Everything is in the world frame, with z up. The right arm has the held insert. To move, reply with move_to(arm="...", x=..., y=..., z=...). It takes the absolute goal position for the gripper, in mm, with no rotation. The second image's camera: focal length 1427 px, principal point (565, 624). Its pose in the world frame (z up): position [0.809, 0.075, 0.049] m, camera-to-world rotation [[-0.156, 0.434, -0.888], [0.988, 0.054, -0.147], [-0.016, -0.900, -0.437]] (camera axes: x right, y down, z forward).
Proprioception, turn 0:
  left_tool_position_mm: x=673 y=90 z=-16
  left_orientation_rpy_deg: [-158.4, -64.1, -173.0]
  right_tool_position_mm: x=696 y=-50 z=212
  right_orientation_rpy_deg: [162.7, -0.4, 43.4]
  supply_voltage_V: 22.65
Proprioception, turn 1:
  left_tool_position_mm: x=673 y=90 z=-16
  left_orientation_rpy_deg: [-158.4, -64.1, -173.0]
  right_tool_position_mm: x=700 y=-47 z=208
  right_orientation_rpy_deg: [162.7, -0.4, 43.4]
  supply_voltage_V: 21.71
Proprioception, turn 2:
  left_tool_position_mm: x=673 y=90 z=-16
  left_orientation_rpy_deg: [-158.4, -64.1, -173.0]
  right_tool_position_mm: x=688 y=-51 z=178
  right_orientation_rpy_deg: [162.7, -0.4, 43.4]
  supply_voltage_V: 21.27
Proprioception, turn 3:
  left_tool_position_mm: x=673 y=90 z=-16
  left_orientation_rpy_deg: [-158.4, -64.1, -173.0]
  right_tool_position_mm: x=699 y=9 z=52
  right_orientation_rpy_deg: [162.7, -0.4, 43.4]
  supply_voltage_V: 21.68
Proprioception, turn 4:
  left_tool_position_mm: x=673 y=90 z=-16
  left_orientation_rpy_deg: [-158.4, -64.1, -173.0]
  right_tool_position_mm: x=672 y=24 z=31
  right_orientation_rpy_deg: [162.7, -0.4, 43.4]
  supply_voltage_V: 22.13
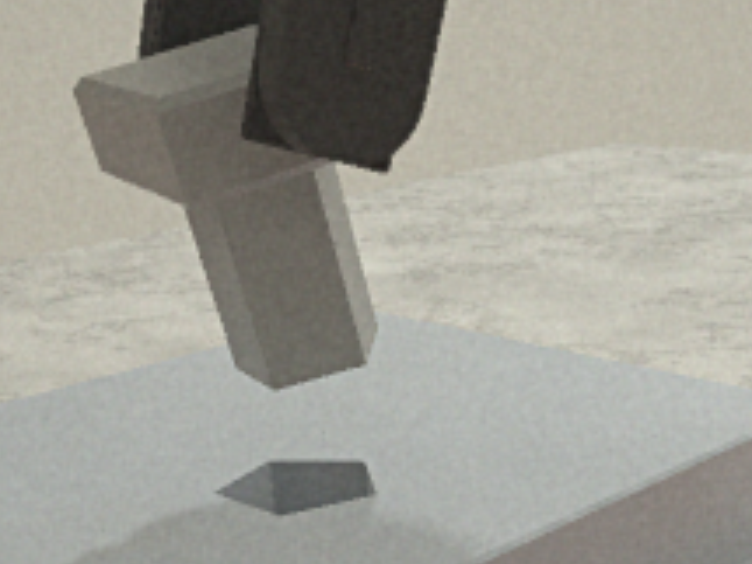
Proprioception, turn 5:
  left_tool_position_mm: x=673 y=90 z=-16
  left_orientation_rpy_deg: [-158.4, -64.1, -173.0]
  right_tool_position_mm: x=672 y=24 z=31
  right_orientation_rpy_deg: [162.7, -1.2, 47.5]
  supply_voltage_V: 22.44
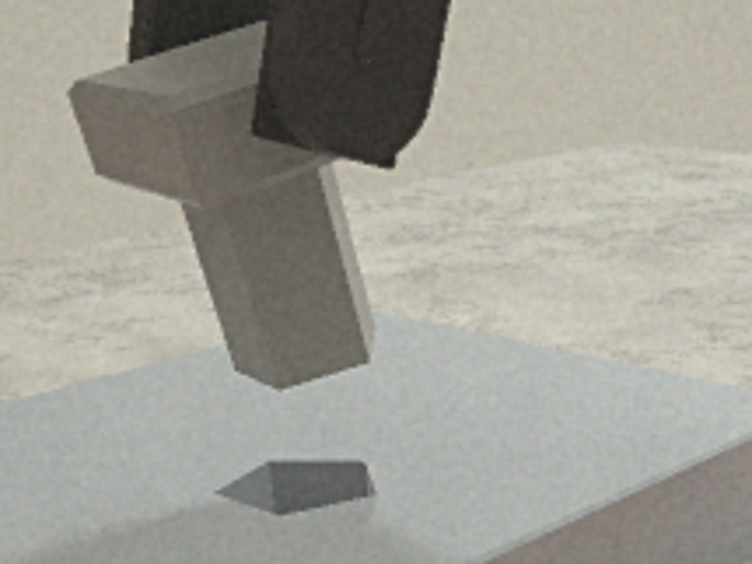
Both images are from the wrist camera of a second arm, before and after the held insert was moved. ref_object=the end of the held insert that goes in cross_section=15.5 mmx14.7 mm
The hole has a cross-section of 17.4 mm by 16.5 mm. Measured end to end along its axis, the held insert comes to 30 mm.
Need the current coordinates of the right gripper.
x=672 y=24 z=31

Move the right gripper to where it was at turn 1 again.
move_to(arm="right", x=700, y=-47, z=208)
